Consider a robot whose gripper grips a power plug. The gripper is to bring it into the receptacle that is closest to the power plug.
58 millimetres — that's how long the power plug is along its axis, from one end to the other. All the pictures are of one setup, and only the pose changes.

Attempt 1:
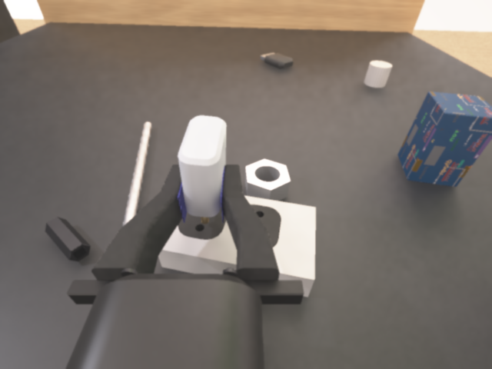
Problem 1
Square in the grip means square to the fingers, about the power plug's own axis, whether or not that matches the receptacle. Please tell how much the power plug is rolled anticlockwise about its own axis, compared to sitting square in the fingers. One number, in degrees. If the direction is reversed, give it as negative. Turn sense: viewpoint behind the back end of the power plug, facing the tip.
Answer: -4

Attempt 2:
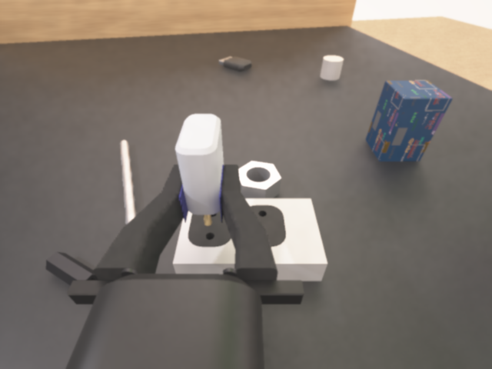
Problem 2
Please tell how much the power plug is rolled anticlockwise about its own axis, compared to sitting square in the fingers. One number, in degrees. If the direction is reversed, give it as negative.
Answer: 0
